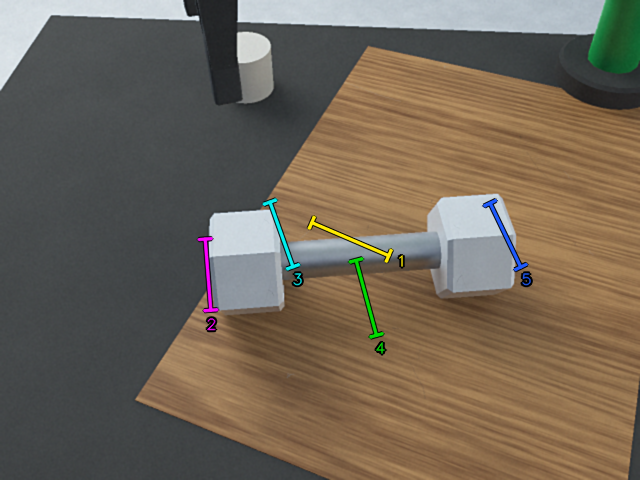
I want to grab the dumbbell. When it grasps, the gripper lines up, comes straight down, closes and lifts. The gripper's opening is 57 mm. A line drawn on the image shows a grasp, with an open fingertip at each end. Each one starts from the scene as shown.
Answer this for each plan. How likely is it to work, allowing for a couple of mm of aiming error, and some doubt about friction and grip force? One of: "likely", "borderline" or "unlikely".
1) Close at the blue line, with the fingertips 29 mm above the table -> unlikely
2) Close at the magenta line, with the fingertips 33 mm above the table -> unlikely
